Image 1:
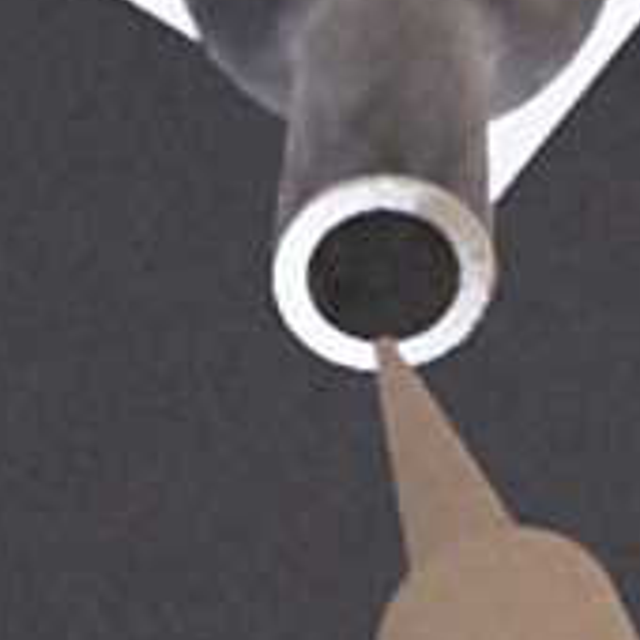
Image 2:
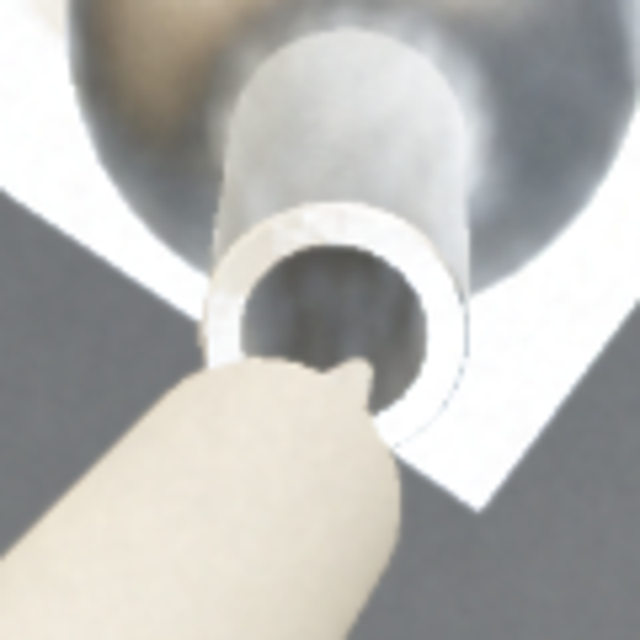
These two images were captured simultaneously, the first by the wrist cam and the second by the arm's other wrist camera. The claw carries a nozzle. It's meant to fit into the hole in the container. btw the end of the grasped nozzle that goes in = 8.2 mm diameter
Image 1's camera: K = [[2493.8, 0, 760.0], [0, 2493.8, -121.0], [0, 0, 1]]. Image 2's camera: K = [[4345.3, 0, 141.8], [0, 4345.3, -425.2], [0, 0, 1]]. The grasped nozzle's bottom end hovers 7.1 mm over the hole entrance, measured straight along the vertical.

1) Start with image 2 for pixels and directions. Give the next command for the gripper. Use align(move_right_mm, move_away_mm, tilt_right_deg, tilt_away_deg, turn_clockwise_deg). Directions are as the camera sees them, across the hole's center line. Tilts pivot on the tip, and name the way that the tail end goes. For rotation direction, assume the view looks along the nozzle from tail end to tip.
align(-1.5, 0.3, 7, 10, 0)
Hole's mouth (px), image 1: [383, 277]
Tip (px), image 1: [384, 347]
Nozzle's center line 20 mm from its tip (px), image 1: [437, 482]
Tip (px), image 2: [358, 372]
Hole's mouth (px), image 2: [334, 335]
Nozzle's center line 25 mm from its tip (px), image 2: [299, 449]
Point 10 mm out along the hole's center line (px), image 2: [330, 394]
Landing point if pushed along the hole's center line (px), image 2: [360, 331]
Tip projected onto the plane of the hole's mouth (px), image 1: [386, 295]
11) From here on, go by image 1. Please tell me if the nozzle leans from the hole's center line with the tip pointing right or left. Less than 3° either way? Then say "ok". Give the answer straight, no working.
Left
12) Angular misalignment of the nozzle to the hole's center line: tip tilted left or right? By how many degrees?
10.5° left
